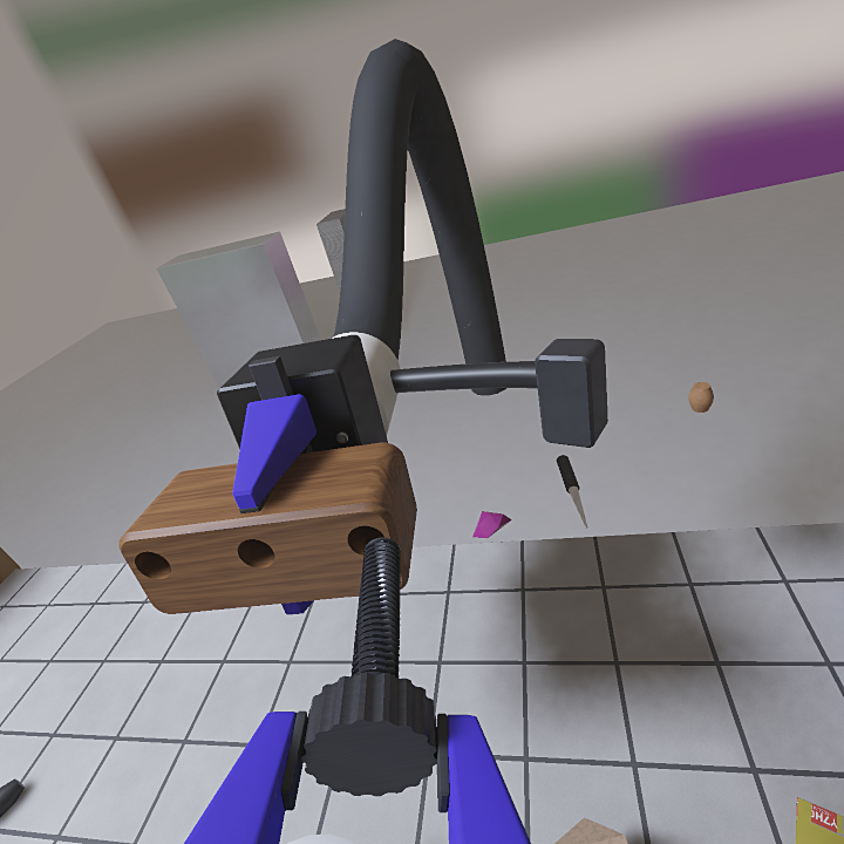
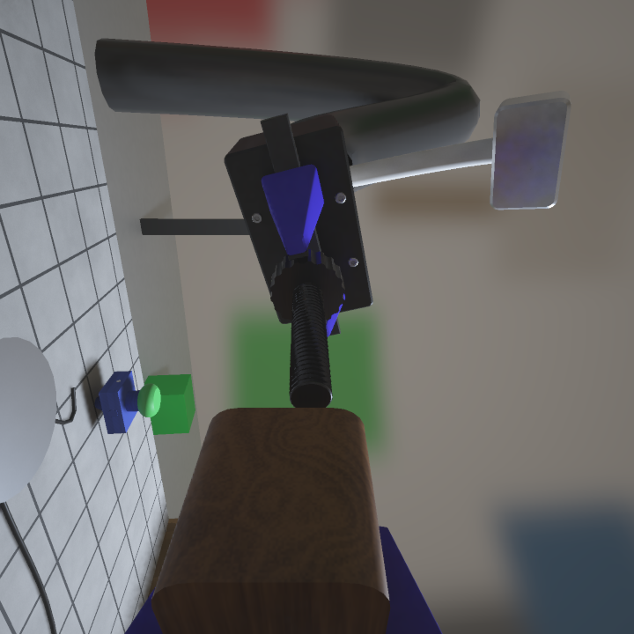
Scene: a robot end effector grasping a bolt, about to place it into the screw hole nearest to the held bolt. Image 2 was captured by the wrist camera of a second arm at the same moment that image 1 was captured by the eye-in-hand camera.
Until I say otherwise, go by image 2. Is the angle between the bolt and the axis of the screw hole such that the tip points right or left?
right
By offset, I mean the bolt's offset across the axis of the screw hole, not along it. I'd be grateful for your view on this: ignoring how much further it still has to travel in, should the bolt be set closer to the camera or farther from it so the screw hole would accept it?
farther
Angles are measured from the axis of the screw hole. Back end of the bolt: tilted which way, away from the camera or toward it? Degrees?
Toward the camera, 5°
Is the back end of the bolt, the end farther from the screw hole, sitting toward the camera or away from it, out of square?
Toward the camera
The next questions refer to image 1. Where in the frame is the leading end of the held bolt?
(382, 550)
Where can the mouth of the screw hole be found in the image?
(366, 541)
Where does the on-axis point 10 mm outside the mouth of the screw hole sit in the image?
(361, 562)
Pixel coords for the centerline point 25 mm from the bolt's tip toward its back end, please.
(378, 613)
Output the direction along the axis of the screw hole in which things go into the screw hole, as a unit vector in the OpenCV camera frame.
[0.07, -0.46, 0.89]
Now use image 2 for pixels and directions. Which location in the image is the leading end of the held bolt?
(310, 398)
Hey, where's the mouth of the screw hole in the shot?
(310, 431)
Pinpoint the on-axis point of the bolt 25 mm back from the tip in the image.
(309, 340)
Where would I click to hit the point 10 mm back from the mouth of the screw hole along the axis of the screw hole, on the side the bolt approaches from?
(310, 405)
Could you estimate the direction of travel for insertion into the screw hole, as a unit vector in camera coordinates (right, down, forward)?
[0.00, 0.49, -0.87]
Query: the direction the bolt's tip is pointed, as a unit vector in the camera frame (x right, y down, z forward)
[0.04, 0.57, -0.82]
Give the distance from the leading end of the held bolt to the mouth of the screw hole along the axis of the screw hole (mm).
5.7
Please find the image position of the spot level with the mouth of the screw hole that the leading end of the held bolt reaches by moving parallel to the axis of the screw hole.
(310, 413)
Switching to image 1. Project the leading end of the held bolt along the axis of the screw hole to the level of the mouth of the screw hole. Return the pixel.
(384, 538)
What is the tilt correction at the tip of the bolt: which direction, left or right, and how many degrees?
Right, 5°
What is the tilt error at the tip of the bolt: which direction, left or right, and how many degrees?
Left, 5°
